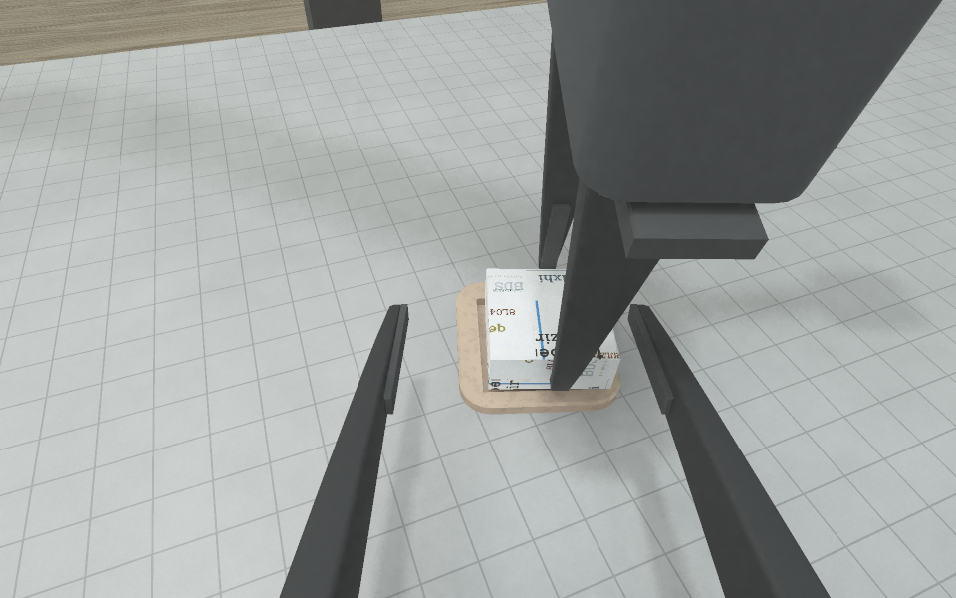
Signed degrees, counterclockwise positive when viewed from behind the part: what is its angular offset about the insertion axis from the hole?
-2

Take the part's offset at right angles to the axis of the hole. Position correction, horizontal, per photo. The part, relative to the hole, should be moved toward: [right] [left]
Left

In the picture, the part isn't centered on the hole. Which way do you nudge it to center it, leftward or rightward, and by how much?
Leftward, 2.0 mm

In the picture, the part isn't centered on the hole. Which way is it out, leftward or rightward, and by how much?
Rightward, 2.0 mm

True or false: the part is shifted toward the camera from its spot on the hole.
True

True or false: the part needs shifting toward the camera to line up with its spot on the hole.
False
